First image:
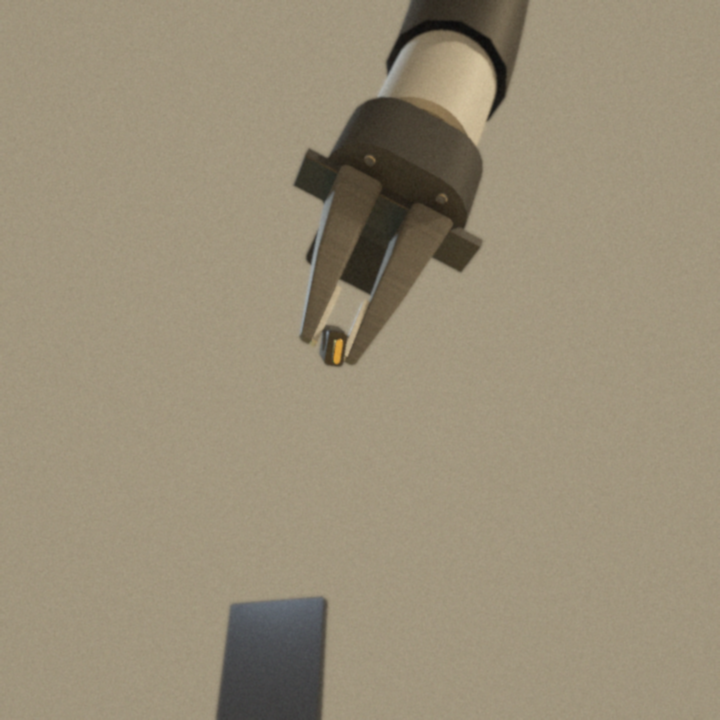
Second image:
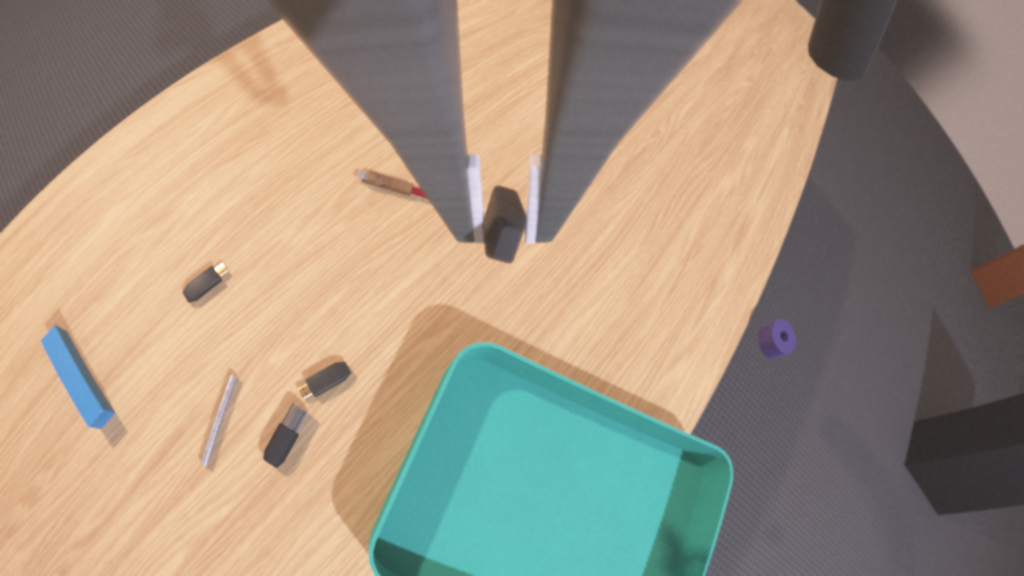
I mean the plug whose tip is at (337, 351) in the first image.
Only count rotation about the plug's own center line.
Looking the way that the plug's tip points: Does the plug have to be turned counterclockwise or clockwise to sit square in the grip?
Counterclockwise
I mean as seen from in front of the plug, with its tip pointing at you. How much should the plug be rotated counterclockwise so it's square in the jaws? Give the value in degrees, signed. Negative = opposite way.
-18
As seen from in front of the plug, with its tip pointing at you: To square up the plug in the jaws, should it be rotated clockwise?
Yes
